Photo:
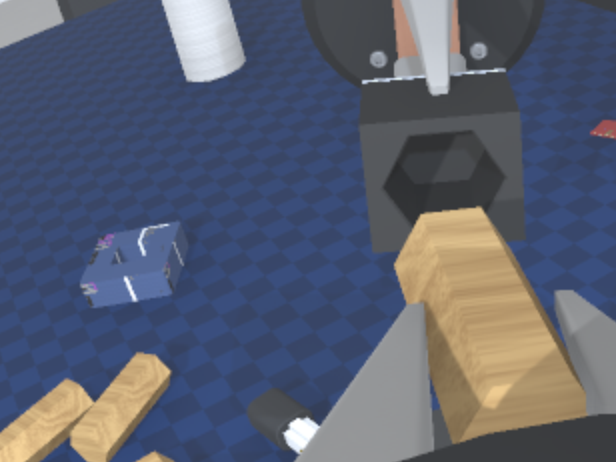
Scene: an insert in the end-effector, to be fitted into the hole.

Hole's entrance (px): [444, 184]
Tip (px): [452, 257]
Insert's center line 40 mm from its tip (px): [509, 384]
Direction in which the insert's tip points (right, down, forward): [-0.17, -0.37, 0.91]
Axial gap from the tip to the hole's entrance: 27 mm
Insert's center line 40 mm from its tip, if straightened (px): [470, 389]
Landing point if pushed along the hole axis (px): [444, 193]
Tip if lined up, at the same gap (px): [452, 246]
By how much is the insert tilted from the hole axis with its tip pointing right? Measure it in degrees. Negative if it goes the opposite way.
-8
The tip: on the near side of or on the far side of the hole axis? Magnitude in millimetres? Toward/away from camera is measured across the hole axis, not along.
Far side, 2 mm
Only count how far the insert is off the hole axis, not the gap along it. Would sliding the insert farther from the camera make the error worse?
Yes
